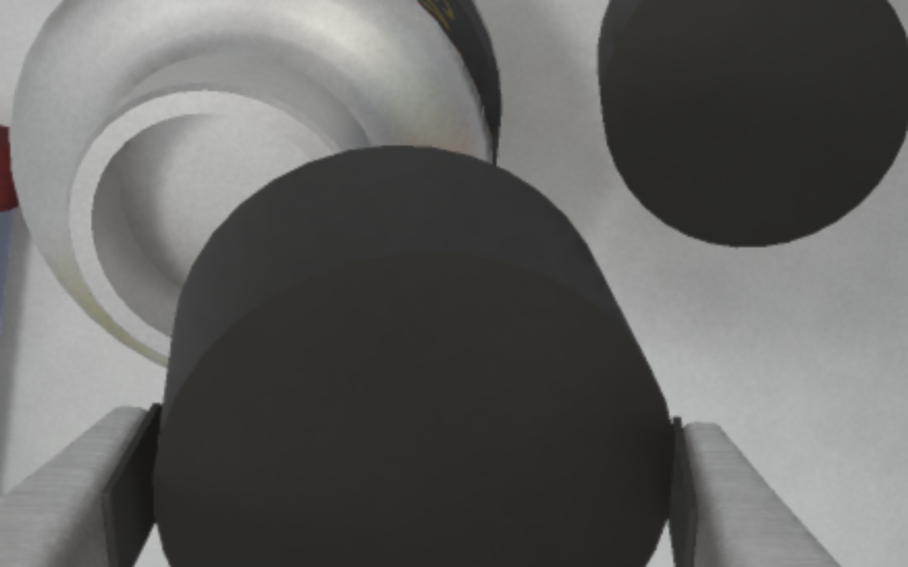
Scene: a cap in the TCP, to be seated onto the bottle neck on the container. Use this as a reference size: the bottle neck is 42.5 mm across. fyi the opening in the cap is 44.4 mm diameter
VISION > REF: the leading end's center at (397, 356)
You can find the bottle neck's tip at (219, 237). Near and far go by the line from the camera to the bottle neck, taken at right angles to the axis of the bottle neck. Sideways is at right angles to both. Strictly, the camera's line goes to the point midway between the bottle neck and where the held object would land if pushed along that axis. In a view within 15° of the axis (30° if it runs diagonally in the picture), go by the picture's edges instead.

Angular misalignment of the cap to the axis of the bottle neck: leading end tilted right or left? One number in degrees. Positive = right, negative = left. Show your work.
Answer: Leading end at (397, 356)
20 mm back along its center line: (413, 446)
If it were straight, that would be at (377, 446)
The difference has a component of 32.9 px right
At about 10.17 px/mm, that's 32.9 / 10.17 = 3.2 mm
Its rear end leans asin(3.2 / 20) = 9° that way, so its leading end points left
Answer: -9
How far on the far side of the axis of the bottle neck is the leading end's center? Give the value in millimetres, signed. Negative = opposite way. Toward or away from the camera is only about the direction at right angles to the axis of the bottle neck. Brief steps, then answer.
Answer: Leading end at (397, 356), bottle neck at (219, 237)
Gap along the axis ≈ 40.4 mm
Pushed straight on, it lands at (425, 224)
Its miss has a component of 89.4 px toward the camera
Scale that way ≈ 6.79 px/mm
Offset = 89.4 / 6.79 = 13.2 mm
Answer: -13.2
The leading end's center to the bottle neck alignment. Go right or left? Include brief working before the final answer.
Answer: Leading end at (397, 356), bottle neck at (219, 237)
Gap along the axis ≈ 40.4 mm
Pushed straight on, it lands at (425, 224)
Its miss has a component of 187.2 px right
Scale that way ≈ 7.47 px/mm
Offset = 187.2 / 7.47 = 25.1 mm
Answer: left
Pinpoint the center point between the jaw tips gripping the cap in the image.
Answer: (417, 455)
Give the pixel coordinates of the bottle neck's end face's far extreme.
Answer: (176, 360)
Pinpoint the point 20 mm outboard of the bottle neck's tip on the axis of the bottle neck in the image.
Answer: (186, 297)
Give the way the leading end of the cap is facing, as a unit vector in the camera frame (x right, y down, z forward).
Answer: [-0.15, -0.48, 0.87]
